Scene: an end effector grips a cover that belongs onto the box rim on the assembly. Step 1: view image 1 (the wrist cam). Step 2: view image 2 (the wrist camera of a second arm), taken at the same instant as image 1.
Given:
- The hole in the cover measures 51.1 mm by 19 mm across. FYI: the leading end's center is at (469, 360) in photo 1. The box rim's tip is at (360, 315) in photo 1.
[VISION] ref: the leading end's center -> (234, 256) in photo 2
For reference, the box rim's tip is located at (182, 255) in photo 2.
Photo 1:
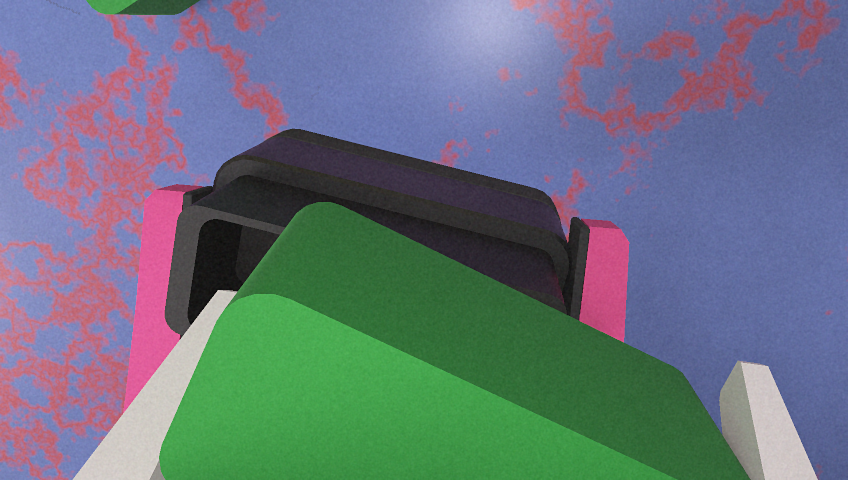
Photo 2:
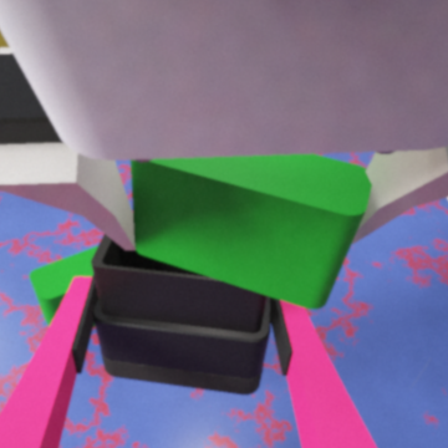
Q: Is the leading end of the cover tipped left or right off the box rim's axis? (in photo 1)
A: Left
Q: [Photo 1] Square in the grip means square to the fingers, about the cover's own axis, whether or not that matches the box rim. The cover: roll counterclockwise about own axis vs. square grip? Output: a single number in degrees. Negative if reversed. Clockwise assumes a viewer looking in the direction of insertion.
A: -22
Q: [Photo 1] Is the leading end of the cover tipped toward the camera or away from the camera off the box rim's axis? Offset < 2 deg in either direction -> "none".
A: none
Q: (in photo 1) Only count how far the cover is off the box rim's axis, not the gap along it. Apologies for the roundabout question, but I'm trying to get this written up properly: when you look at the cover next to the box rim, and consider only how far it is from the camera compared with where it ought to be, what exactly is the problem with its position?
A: It's too far from the camera
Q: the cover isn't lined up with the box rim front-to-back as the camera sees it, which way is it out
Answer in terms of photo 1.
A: back, away from the camera
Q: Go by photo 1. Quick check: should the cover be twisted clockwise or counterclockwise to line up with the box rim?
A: counterclockwise
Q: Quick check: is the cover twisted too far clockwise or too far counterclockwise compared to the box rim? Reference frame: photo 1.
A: clockwise
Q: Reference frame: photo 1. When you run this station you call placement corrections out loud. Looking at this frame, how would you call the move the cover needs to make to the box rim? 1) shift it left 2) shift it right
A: 1
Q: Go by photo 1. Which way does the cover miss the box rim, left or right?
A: right
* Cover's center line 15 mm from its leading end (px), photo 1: (473, 426)
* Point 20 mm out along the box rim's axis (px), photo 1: (326, 390)
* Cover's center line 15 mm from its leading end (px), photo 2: (242, 211)
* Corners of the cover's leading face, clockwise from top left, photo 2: (162, 209), (337, 261), (323, 314), (128, 251)
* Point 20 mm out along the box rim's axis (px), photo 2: (182, 193)
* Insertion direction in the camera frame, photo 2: [-0.01, 0.70, 0.72]
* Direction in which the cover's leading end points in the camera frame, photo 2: [-0.07, 0.68, 0.73]
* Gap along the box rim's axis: 2.5 mm
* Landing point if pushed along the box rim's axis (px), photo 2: (233, 263)
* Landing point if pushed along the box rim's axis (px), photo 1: (470, 352)
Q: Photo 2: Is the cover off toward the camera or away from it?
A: toward
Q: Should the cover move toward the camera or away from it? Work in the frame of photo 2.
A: away
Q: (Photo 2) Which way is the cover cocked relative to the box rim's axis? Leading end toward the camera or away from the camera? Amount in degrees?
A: 1 deg away
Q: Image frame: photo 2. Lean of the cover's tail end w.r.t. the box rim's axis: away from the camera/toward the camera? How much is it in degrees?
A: 1 deg toward
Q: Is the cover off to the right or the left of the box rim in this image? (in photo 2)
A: The right
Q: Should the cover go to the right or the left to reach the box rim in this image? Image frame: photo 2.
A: The left
